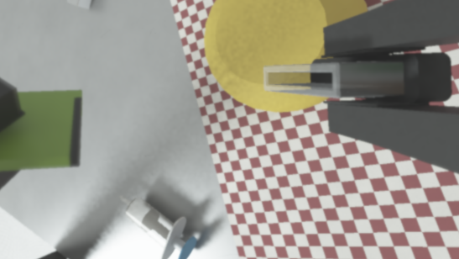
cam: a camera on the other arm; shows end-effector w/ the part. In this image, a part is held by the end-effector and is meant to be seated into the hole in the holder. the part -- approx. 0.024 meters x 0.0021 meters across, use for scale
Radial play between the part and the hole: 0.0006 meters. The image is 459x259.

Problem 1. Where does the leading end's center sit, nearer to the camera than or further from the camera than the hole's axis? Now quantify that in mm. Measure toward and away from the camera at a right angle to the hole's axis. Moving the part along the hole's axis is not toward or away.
nearer, 9.2 mm
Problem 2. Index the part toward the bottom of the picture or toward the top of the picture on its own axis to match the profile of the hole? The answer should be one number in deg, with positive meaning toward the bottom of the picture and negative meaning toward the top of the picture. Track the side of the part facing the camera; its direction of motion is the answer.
-24
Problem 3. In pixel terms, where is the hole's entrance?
(293, 79)
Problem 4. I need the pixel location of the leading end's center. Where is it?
(81, 121)
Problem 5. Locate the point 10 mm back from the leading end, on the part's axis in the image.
(28, 124)
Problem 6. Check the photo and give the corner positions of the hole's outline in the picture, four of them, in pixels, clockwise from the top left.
(266, 72), (330, 72), (331, 88), (266, 84)
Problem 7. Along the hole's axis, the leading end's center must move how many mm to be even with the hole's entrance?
49.5 mm
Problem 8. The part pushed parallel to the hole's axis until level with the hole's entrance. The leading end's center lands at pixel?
(322, 111)
